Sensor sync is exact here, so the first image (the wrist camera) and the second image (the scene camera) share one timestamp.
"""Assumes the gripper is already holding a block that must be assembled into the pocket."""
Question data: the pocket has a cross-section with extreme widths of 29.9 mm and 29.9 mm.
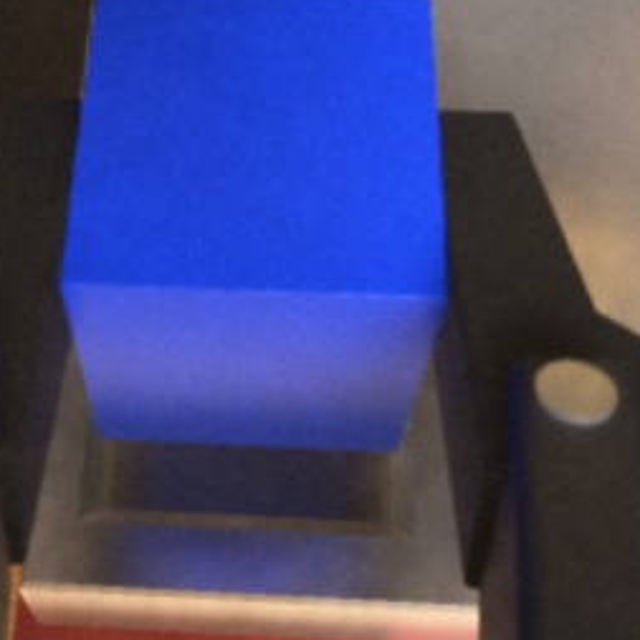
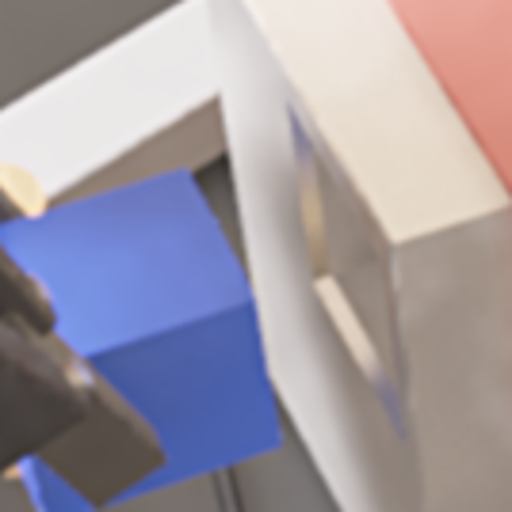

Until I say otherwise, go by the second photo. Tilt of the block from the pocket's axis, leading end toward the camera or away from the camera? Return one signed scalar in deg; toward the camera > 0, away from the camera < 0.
0
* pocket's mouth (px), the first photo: [249, 371]
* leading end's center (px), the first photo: [251, 310]
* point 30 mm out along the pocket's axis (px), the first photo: [254, 238]
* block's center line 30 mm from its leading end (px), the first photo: [257, 142]
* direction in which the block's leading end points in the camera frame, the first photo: [0.03, 0.53, 0.85]
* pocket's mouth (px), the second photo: [345, 270]
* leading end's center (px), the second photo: [234, 307]
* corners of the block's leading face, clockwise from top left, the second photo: [185, 166], [257, 298], [282, 446], [212, 314]
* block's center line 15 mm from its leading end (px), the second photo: [123, 343]
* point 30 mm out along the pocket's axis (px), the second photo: [125, 342]
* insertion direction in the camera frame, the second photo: [0.90, -0.32, 0.28]
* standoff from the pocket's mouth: 15.3 mm
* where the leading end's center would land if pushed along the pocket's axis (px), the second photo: [345, 270]
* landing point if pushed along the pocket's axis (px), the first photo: [249, 371]
